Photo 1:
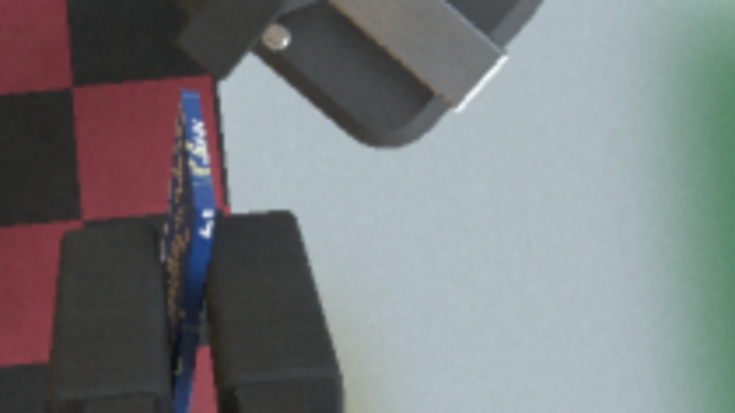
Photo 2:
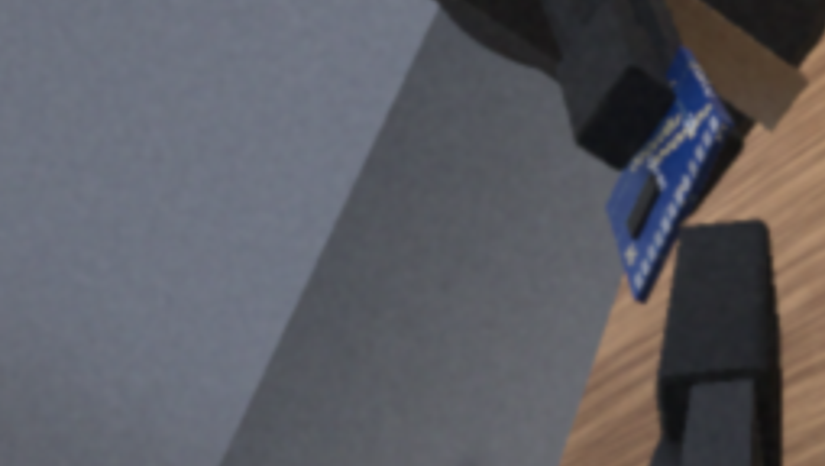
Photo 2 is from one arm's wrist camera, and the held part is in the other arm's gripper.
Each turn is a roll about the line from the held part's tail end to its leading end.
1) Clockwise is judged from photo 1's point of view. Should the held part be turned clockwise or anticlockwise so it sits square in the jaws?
Anticlockwise
